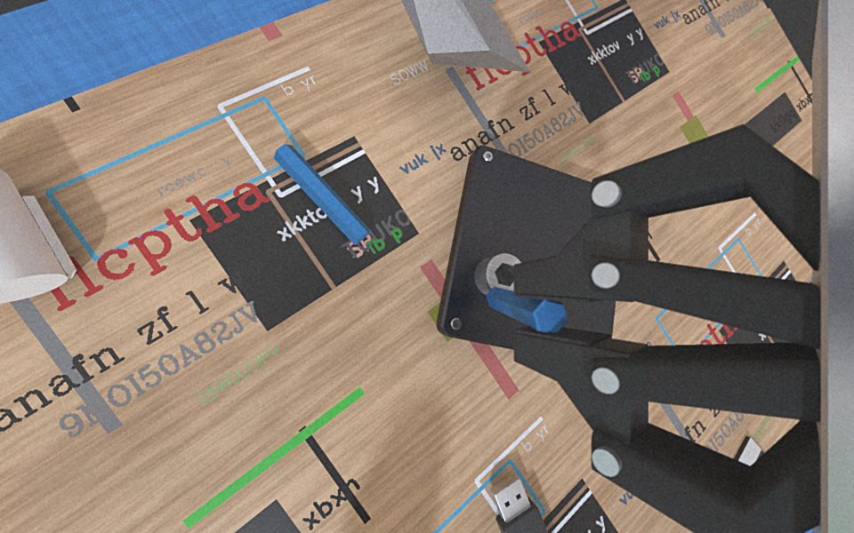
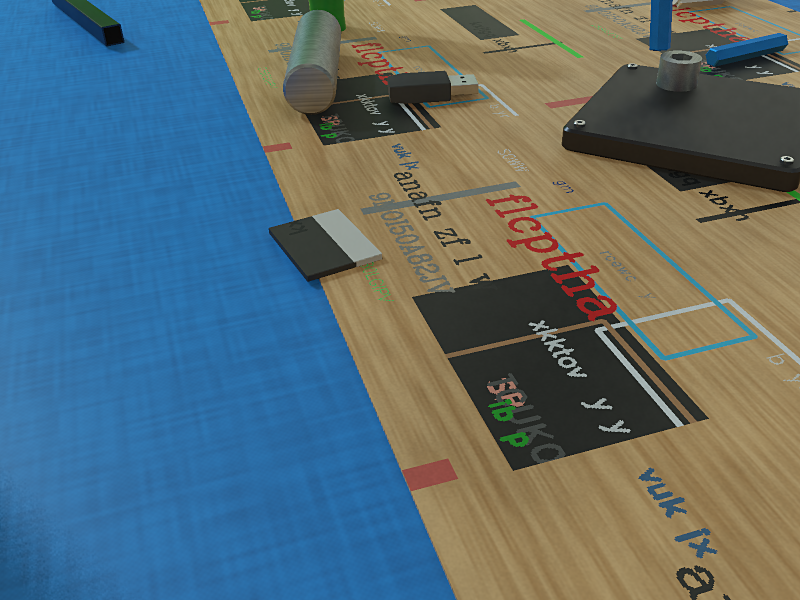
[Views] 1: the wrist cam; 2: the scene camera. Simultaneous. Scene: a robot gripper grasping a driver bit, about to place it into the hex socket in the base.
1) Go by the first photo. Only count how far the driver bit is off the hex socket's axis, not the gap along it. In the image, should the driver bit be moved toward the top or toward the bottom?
Top
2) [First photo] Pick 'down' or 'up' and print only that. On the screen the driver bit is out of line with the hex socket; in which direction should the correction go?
up
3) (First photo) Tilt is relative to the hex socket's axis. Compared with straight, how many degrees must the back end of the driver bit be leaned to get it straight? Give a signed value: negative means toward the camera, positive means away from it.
+11.4°
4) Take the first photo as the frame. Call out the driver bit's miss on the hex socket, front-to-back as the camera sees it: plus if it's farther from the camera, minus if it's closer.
-5.2 mm
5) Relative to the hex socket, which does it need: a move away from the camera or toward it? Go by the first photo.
away
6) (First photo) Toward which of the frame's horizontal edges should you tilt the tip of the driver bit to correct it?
Toward the bottom edge
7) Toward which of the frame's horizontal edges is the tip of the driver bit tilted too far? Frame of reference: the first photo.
Toward the top edge
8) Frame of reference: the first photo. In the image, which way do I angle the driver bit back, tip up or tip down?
Tip down
